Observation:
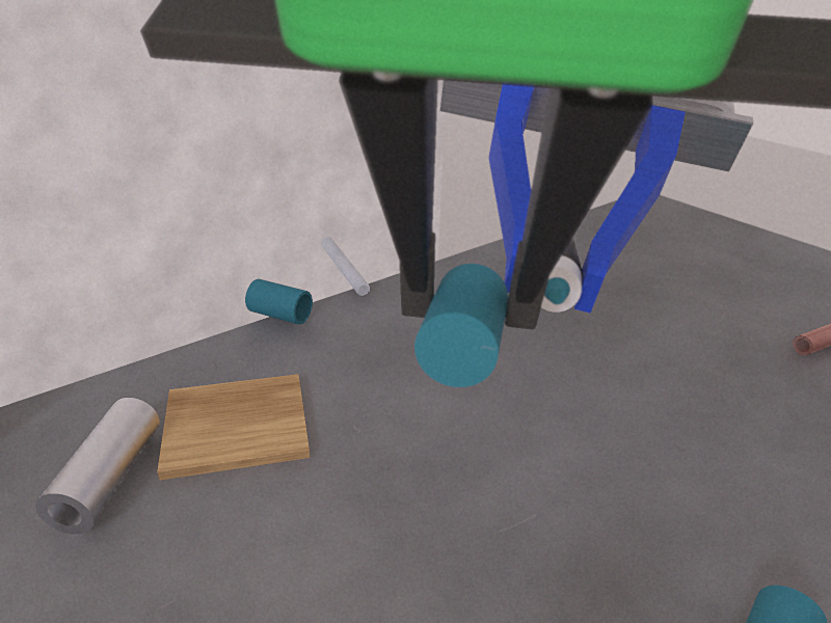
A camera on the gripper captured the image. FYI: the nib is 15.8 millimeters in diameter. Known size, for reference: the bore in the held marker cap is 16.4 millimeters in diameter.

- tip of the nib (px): [557, 297]
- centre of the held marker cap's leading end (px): [472, 296]
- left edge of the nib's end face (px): [549, 296]
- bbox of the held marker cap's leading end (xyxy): [438, 263, 508, 327]
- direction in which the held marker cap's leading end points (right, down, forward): [0.20, -0.41, 0.89]
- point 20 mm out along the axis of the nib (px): [561, 324]
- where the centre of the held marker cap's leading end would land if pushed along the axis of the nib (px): [473, 293]
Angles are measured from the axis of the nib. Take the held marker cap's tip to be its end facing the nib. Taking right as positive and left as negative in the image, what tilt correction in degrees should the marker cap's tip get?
-3°
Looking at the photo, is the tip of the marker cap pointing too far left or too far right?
It's pointing too far right.
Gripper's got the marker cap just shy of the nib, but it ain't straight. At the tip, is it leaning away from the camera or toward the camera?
Toward
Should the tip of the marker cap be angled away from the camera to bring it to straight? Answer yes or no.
yes
